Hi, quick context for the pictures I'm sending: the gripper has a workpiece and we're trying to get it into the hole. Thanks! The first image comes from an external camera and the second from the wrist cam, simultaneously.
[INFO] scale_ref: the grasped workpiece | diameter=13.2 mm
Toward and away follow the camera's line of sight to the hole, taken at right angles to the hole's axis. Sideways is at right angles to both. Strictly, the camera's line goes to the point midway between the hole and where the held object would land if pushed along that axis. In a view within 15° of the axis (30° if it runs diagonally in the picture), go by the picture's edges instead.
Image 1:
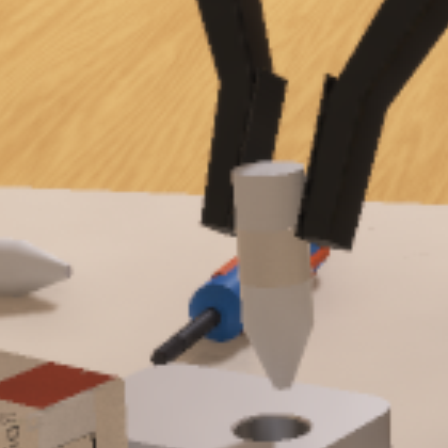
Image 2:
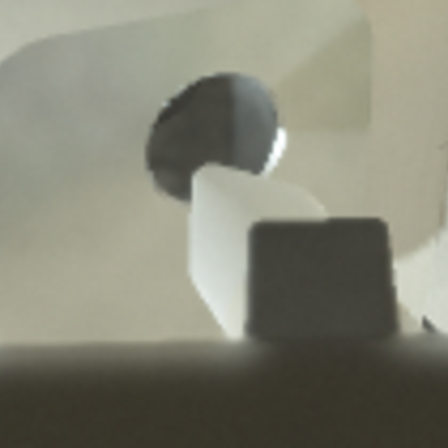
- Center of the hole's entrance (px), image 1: (271, 427)
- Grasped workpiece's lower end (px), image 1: (282, 387)
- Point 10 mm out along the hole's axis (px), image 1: (269, 376)
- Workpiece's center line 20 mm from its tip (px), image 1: (275, 282)
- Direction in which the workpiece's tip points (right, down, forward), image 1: [0.05, 0.97, 0.23]
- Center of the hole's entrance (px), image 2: (216, 143)
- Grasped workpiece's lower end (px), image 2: (208, 178)
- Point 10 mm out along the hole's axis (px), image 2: (260, 188)
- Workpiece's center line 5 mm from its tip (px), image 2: (228, 206)
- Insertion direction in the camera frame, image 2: [-0.44, -0.47, 0.76]
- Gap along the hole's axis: 7 mm
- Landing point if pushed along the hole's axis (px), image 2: (180, 148)
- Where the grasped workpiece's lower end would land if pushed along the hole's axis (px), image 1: (283, 421)
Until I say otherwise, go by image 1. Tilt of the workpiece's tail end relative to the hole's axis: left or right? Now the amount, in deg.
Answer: 2 deg left
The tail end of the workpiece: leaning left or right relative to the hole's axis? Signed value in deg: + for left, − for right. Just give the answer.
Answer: 2
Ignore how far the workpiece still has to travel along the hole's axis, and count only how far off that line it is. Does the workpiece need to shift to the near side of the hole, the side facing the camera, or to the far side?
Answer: near
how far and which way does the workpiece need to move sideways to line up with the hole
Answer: 2 mm left
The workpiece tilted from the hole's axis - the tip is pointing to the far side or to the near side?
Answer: Near side
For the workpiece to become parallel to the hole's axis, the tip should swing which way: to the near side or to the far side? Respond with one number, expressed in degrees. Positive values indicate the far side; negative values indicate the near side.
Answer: 4
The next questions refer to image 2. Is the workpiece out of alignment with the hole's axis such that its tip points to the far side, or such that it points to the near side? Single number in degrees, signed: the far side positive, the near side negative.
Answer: -1
